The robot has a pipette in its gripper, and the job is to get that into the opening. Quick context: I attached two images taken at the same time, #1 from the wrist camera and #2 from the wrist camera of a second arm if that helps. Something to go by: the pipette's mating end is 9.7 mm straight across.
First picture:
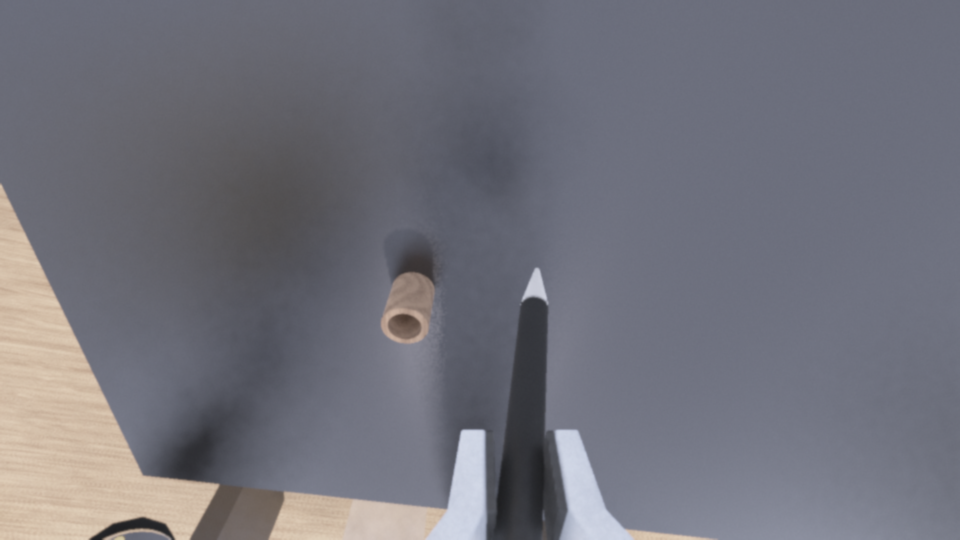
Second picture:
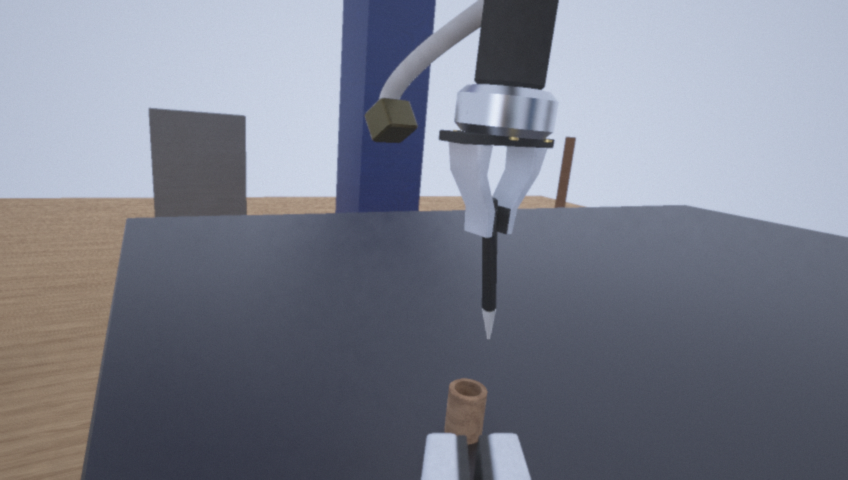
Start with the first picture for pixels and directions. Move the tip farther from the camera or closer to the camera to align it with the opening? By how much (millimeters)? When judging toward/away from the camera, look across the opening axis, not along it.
Farther, 35 mm
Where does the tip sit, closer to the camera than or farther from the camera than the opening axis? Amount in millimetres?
Closer, 35 mm
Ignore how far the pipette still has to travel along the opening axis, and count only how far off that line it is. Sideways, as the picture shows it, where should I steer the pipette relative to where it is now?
Further left
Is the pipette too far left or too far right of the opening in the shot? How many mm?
Right, 56 mm
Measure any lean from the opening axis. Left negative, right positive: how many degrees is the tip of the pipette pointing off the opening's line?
9.4°
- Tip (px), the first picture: (537, 270)
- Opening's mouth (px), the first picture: (404, 326)
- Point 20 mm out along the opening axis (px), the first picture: (396, 359)
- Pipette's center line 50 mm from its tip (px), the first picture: (530, 361)
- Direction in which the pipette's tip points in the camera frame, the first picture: [0.16, -0.54, 0.82]
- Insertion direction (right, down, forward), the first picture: [0.00, -0.56, 0.83]
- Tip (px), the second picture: (488, 338)
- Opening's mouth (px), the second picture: (468, 388)
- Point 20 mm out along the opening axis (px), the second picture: (472, 356)
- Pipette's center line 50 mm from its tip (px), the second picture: (489, 273)
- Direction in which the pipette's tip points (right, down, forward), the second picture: [0.04, 0.94, 0.35]
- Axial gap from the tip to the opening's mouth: 2 mm
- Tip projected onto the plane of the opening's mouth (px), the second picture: (488, 340)
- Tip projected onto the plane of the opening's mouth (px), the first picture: (536, 267)
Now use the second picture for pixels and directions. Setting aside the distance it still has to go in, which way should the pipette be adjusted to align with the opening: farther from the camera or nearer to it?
Nearer
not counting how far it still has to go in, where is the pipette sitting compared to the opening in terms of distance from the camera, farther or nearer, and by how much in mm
farther, 65 mm
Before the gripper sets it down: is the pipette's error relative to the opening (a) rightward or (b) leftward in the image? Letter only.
a
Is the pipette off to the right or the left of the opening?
It's off to the right.
